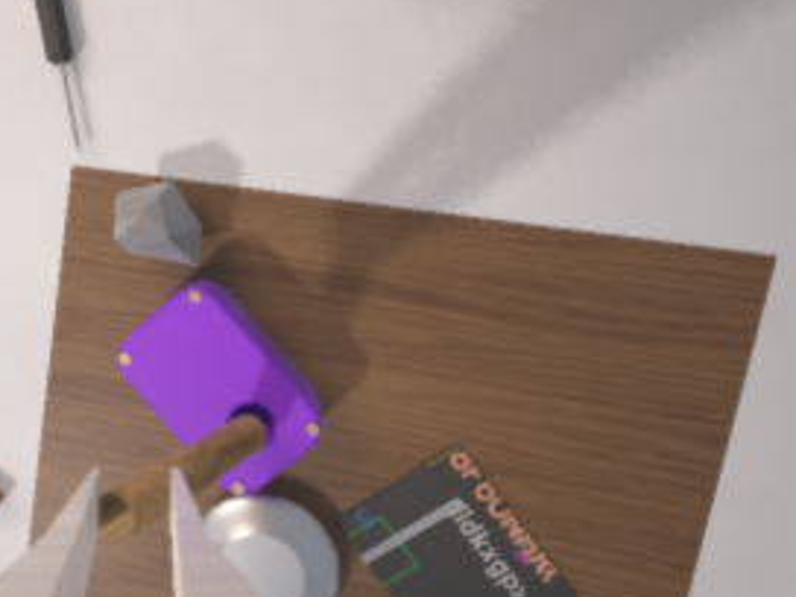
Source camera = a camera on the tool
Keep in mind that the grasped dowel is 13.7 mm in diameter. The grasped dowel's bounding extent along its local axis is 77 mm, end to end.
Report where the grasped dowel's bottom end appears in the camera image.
[249, 434]
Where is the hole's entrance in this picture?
[251, 426]
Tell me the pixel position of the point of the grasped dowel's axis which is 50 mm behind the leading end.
[170, 482]
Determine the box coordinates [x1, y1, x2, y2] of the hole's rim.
[229, 404, 274, 448]
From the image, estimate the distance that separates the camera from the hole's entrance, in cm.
25.4 cm
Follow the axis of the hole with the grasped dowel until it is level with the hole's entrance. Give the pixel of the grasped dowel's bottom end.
[251, 425]
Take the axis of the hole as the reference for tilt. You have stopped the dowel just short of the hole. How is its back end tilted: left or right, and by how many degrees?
Left, 22°
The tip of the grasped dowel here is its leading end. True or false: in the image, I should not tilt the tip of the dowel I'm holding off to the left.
False
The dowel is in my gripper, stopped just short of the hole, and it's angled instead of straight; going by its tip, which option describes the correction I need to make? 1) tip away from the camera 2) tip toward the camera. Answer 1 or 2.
1
